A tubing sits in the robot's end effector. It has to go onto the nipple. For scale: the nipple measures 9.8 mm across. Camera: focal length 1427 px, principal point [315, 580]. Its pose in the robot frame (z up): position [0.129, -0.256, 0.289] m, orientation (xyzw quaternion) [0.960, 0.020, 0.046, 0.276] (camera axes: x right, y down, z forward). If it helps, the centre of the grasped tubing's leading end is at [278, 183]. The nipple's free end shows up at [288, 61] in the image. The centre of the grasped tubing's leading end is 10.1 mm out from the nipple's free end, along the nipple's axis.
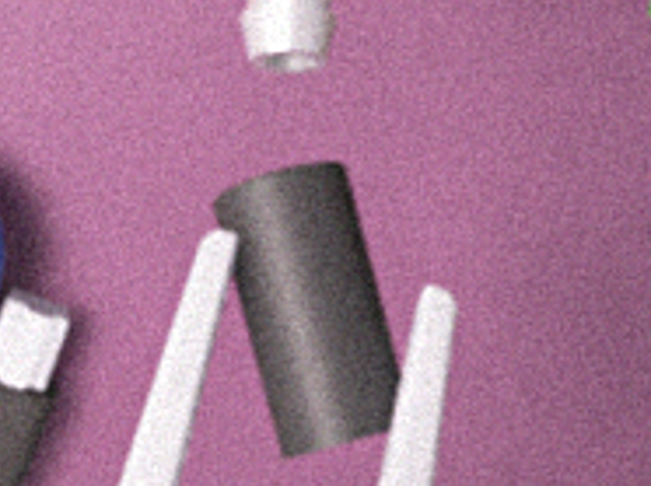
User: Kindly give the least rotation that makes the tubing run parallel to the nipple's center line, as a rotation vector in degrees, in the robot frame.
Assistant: [-1, -8, -14]
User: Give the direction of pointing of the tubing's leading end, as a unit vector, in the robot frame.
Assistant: [-0.28, 0.84, -0.46]
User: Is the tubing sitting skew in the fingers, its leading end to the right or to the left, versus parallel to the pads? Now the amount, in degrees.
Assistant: left, 29°
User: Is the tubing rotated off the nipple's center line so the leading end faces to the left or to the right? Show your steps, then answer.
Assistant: Leading end at [278, 183]
20 mm back along its center line: [327, 364]
If it were straight, that would be at [275, 370]
The difference has a component of 51.7 px to the right
At about 9.23 px/mm, that's 51.7 / 9.23 = 5.6 mm
Its back end leans asin(5.6 / 20) = 16° that way, so its leading end points to the left
Final answer: left
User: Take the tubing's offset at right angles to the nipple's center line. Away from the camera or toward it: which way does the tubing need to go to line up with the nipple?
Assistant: toward
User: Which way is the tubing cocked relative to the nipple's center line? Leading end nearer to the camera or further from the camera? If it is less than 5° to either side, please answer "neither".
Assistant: neither
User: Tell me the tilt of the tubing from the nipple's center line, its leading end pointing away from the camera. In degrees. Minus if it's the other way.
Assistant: -3
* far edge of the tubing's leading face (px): [277, 196]
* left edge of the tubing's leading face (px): [211, 201]
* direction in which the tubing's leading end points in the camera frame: [-0.26, -0.96, -0.08]
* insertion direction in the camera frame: [0.02, -1.00, -0.03]
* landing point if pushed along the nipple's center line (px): [280, 88]
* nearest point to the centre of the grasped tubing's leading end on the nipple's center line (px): [286, 162]
